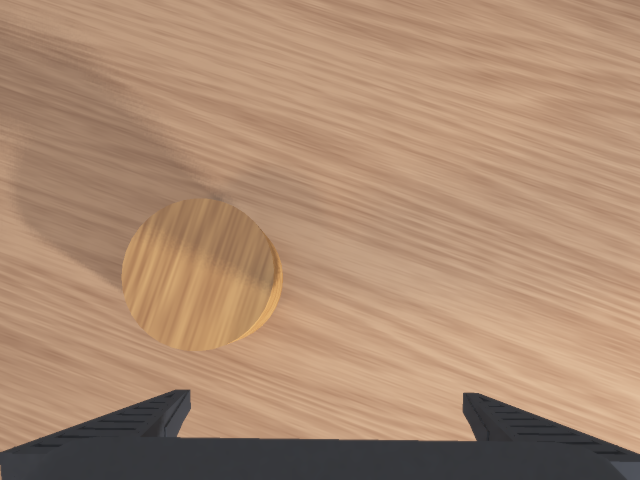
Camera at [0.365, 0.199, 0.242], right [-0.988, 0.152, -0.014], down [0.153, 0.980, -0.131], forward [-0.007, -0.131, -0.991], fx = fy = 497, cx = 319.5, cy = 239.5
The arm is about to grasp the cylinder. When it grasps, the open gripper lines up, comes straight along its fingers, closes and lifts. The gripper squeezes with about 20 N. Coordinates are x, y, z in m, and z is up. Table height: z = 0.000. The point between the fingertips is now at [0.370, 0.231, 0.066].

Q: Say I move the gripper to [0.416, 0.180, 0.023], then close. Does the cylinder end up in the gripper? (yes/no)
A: yes

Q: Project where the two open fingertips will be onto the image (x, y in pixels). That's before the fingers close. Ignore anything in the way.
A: [100, 280] and [310, 282]
